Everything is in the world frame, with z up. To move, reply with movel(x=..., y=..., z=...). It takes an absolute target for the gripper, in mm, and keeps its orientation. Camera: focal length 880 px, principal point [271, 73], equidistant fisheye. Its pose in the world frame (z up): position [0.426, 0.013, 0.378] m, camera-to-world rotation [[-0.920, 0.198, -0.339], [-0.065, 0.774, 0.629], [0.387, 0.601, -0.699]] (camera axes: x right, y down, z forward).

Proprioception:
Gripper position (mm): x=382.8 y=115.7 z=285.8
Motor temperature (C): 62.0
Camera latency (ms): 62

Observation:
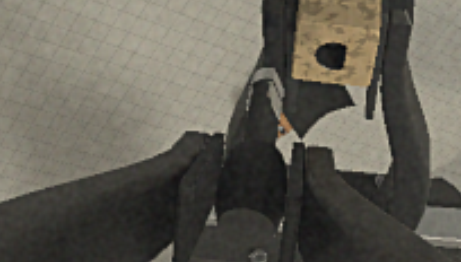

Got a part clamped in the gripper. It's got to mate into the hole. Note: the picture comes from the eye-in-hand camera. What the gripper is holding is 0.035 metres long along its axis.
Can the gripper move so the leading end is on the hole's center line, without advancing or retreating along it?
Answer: movel(x=373.4, y=110.8, z=291.7)
